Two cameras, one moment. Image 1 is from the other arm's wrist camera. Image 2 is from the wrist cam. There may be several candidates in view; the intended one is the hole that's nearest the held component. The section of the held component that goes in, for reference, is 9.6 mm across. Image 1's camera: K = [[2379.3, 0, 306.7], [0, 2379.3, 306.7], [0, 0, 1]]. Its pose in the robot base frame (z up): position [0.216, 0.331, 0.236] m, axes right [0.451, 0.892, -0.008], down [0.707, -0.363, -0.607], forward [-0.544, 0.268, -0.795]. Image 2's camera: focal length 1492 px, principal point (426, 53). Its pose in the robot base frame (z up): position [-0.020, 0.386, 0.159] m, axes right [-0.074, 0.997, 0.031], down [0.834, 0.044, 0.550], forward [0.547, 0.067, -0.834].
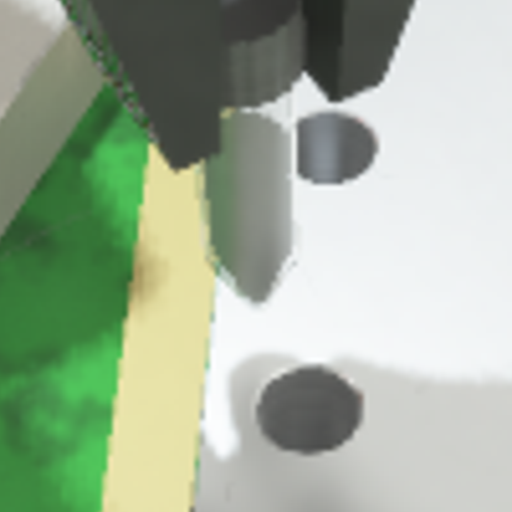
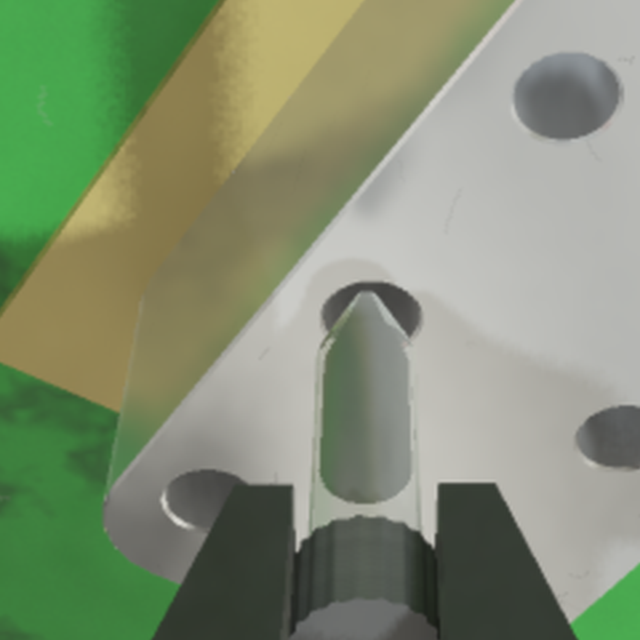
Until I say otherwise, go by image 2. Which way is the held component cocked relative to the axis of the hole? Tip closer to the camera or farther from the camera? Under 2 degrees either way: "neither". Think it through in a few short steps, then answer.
Tip at (366, 300)
30 mm back along its center line: (365, 533)
If it were straight, that would be at (366, 545)
The difference has a component of 11.3 px closer to the camera
At about 7.78 px/mm, that's 11.3 / 7.78 = 1.5 mm
Its back end leans asin(1.5 / 30) = 3° that way, so its tip points farther from the camera
=> Farther
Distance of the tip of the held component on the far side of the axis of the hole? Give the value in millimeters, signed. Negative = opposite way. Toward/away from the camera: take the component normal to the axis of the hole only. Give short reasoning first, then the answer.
Image 2: tip at (366, 300), hole at (371, 319)
Image 1: tip at (257, 302), hole at (308, 407)
Let g be the gap along the axis, d the offset away from image 2's camera, and s the offset to the right in image 2
s ≈ -0.5 mm
In image 2 it looks -1.9 mm out along the axis: 0.69 g + 0.73 d = -1.9
In image 1 it looks 10.6 mm out along the axis: 0.57 g - 0.72 d + 0.4 s = 10.6
Solving: g = 7.1 mm, d = -9.3 mm
=> -9.3
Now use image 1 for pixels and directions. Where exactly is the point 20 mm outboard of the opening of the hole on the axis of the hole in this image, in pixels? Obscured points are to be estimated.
(307, 285)
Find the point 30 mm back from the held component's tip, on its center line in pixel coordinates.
(240, 90)
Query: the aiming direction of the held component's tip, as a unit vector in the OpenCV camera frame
[0.03, 0.64, 0.77]
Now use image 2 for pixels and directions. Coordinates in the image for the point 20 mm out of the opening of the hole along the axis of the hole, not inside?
(371, 463)
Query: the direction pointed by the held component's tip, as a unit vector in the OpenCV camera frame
[-0.03, -0.51, 0.86]
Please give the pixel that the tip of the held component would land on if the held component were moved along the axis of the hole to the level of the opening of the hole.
(366, 253)
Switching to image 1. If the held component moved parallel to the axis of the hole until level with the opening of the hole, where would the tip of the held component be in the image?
(258, 344)
